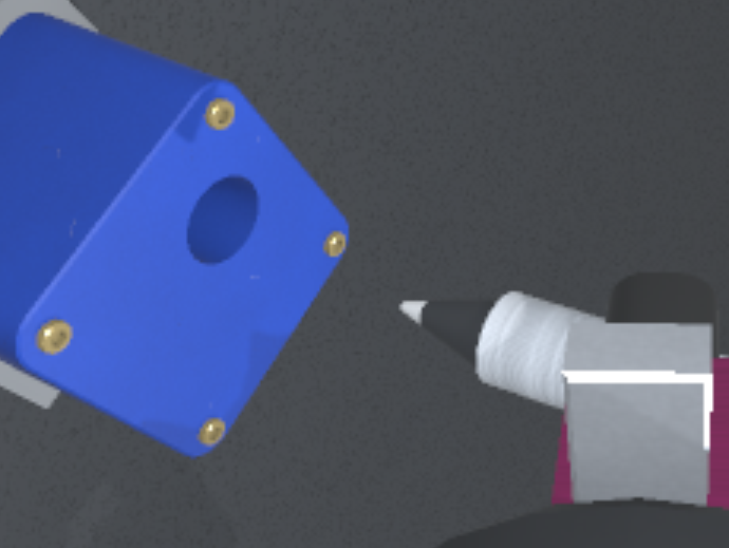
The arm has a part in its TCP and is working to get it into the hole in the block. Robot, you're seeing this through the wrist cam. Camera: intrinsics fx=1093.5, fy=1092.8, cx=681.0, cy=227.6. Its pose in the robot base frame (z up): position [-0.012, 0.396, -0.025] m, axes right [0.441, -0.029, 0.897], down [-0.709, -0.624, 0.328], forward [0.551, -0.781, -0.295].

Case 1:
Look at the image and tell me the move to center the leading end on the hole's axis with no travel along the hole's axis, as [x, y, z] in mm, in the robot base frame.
[1.8, -0.4, 0.0]

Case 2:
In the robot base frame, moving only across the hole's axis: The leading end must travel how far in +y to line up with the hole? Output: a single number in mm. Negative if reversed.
-0.4

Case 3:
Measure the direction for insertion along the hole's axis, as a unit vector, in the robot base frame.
[0.00, 0.00, -1.00]

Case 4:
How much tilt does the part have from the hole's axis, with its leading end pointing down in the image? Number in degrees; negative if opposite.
5

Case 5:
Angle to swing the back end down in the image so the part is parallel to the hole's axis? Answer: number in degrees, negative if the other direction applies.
5

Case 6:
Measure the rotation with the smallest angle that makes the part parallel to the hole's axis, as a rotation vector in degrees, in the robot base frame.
[3, -4, 0]
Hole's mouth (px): (224, 220)
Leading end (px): (403, 305)
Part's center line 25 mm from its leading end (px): (547, 352)
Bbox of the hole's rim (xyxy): [186, 175, 258, 264]
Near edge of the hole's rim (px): (194, 207)
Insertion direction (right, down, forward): [-0.90, -0.33, 0.30]
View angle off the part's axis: 60 degrees
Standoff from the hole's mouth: 37.1 mm
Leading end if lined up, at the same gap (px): (410, 298)
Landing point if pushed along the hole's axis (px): (215, 226)
